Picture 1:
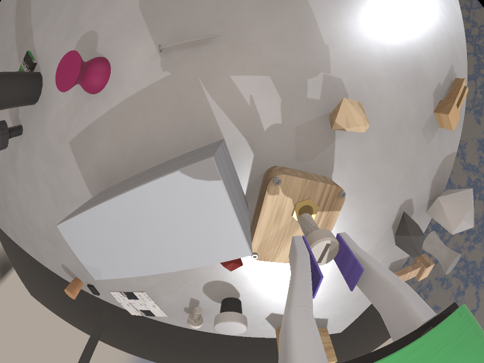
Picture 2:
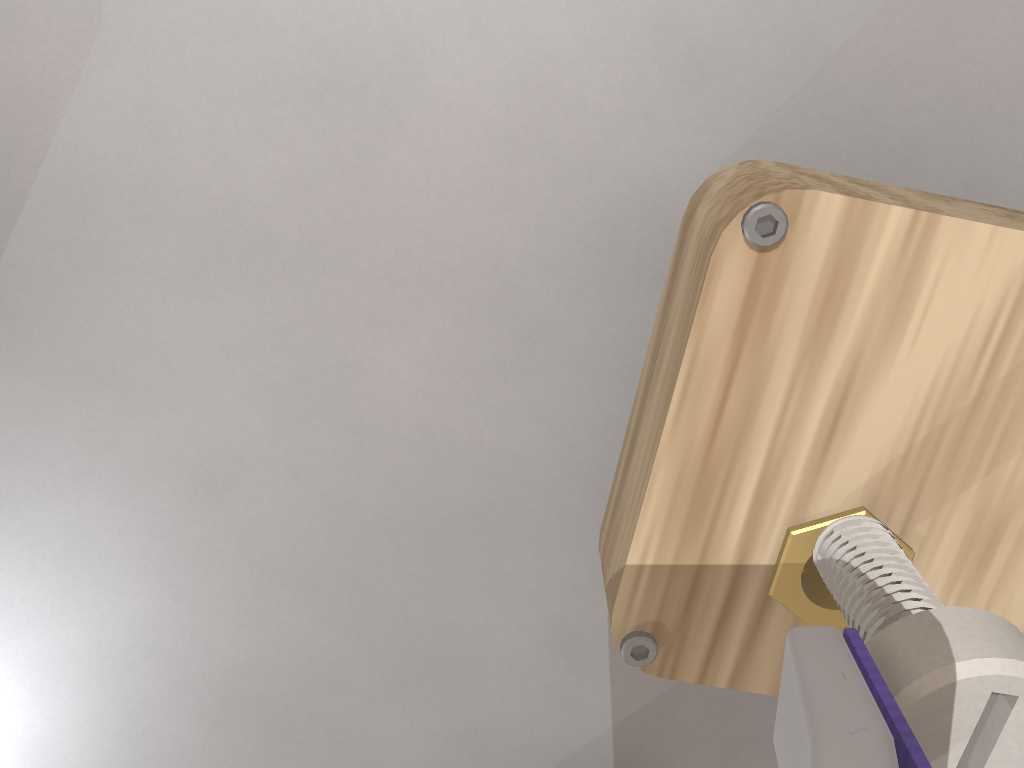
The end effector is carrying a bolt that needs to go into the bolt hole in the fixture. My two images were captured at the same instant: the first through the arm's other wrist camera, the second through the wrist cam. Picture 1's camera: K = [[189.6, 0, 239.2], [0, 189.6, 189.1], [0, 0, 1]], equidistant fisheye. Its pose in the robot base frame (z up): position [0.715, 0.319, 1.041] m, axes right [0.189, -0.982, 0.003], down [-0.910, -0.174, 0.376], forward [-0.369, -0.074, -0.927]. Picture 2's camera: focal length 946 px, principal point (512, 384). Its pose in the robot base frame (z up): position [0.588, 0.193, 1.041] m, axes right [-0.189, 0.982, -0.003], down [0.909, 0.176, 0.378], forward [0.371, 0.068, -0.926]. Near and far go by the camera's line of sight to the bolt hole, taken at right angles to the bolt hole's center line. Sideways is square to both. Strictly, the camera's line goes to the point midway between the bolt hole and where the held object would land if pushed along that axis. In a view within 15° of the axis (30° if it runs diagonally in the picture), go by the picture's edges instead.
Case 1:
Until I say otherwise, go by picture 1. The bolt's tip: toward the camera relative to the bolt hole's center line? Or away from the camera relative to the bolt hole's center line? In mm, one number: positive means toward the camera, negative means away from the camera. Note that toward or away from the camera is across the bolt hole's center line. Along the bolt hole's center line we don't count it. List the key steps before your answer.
Picture 1: tip at (304, 219), bolt hole at (305, 212)
Picture 2: tip at (851, 547), bolt hole at (842, 575)
Let g be the gap along the axis, d the offset away from picture 1's camera, and s the offset to the right in picture 1
s ≈ -3.6 mm
In picture 1 it looks 4.2 mm out along the axis: 0.57 g + 0.82 d + 0.02 s = 4.2
In picture 2 it looks -2.9 mm out along the axis: 0.61 g - 0.79 d + 0.06 s = -2.9
Solving: g = 1.2 mm, d = 4.4 mm
=> -4.4

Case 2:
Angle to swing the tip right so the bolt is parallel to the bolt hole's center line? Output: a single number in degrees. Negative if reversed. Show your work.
Tip at (304, 219)
30 mm back along its center line: (317, 243)
If it were straight, that would be at (317, 243)
The difference has a component of 0.1 px left
At about 1.54 px/mm, that's 0.1 / 1.54 = 0.1 mm
Its rear end leans asin(0.1 / 30) = 0° that way
=> 0

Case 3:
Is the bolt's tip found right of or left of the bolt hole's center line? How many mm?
Left, 3.6 mm
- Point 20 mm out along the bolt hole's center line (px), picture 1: (314, 226)
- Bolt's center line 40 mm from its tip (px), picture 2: (974, 745)
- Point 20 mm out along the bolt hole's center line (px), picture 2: (890, 661)
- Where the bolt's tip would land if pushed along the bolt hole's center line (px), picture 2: (849, 543)
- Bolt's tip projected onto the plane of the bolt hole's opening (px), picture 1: (304, 218)
